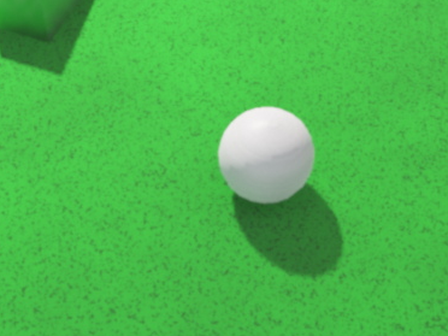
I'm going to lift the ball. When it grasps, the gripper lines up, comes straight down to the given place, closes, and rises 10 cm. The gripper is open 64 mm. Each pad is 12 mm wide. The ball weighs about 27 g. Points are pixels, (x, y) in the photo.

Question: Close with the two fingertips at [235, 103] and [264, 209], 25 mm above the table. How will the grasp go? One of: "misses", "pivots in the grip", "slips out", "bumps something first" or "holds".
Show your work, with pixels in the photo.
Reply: Way in: clear.
The fingers overlap it by 19 mm from their tips.
Width at the pads: 42 mm
Once gripped, the pads press on it about 15° from head-on.
Weight: about 27 g
Center of mass: [266, 155], 8 mm horizontally from the middle of where it's gripped
The pads can hold that.
Answer: holds
